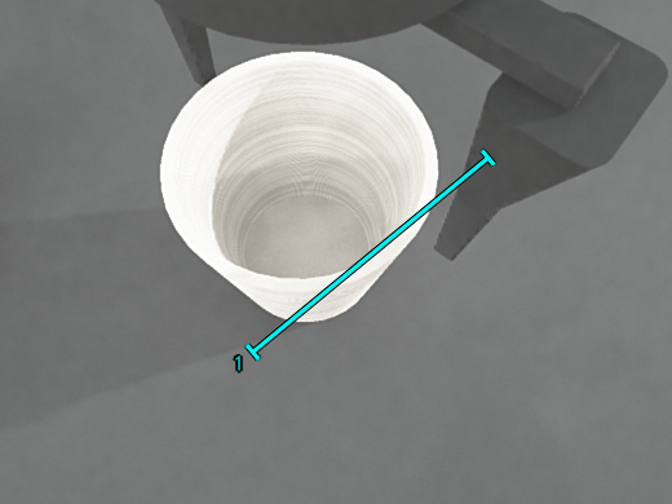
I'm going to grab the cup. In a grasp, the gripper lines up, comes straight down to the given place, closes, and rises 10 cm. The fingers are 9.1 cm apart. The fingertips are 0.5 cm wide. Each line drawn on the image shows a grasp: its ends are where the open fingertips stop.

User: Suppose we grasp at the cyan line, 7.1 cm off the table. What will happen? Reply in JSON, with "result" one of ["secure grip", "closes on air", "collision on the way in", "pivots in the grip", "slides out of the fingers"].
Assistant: {"result": "slides out of the fingers"}
